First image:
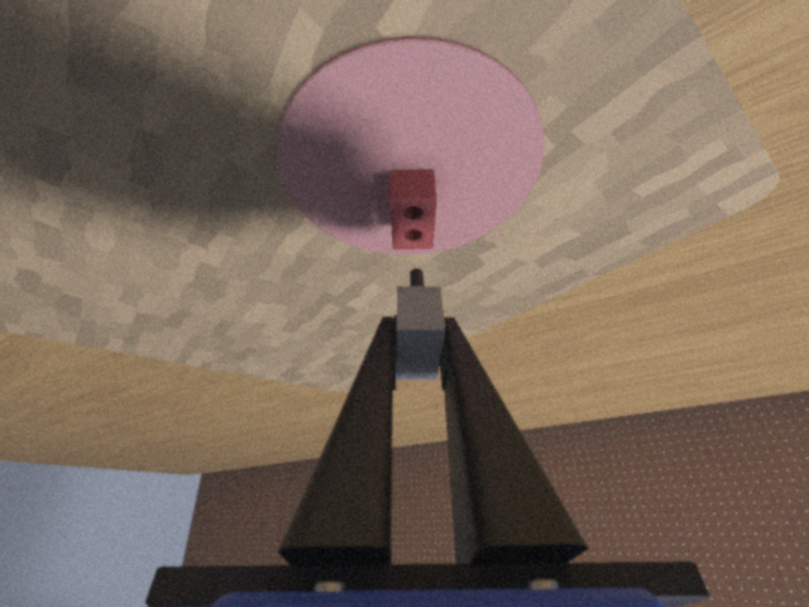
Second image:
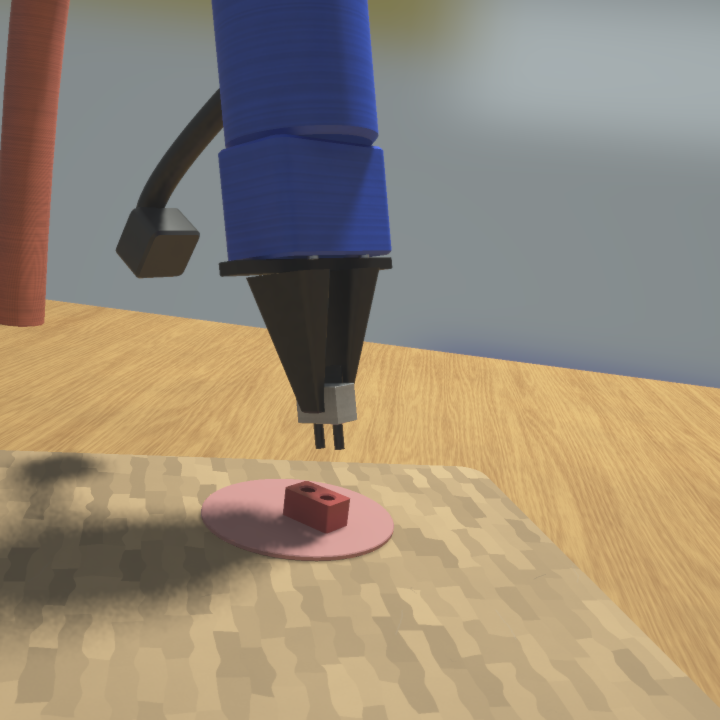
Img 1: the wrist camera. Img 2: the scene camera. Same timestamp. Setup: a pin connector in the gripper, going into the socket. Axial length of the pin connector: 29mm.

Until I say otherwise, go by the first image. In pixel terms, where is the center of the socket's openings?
[413, 226]
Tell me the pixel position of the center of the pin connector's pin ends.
[415, 286]
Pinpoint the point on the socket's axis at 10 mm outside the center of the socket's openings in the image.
[414, 248]
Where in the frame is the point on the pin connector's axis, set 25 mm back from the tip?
[418, 344]
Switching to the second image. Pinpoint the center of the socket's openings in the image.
[317, 492]
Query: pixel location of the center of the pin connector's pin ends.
[329, 448]
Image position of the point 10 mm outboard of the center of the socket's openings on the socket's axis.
[319, 472]
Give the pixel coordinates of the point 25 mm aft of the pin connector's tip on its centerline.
[325, 394]
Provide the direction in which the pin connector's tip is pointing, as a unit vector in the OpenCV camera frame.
[0.09, 0.99, 0.06]
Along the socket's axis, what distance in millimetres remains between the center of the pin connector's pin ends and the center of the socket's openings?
23.1 mm
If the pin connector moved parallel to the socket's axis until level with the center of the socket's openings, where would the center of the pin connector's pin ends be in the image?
[324, 495]
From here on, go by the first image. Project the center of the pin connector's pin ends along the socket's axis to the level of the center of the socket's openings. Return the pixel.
[413, 233]
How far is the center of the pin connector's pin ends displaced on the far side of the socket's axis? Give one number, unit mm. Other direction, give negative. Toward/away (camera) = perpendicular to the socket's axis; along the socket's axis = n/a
4.2
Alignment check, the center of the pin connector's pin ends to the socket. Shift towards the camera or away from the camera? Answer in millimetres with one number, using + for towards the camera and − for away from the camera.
4.2
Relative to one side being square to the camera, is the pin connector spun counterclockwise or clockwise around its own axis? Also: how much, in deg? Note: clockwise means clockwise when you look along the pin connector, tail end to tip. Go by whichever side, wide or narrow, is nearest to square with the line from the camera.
Clockwise, 4 deg
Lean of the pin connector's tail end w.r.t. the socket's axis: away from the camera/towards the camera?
Towards
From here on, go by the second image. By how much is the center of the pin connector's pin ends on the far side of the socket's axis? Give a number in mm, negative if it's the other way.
-2.5
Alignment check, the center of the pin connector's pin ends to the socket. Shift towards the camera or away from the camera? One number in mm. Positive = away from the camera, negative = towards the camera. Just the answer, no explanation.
2.5
